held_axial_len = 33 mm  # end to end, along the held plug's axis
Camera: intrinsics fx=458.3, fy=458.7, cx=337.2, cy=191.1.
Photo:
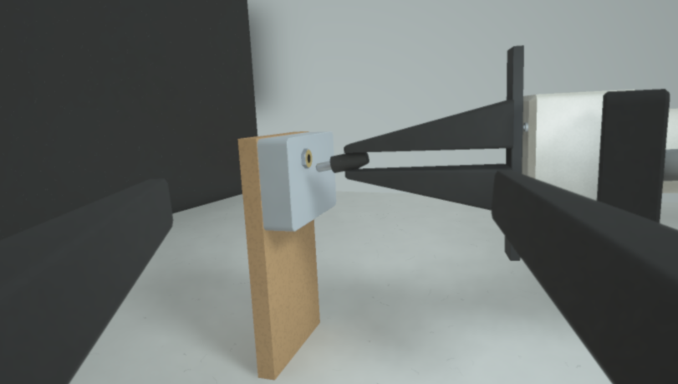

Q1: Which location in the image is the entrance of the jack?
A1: (308, 158)
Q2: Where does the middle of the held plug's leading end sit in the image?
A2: (317, 168)
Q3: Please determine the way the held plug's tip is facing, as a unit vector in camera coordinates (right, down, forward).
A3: [-0.92, 0.17, 0.34]
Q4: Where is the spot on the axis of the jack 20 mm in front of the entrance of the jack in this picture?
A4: (339, 158)
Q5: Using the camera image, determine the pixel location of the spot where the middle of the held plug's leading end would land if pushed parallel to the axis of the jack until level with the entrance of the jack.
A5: (308, 168)
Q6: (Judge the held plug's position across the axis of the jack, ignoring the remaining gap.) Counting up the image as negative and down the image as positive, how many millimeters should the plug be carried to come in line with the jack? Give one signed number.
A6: -6.1 mm
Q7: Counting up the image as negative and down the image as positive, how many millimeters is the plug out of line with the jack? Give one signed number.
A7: +6.1 mm
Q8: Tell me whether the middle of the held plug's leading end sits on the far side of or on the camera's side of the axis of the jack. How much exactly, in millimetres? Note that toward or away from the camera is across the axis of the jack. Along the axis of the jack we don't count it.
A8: camera's side, 0.5 mm
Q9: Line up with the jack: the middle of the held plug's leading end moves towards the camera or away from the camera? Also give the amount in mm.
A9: away, 0.5 mm
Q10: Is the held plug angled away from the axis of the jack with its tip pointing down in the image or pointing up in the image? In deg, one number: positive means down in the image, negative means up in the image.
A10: 10
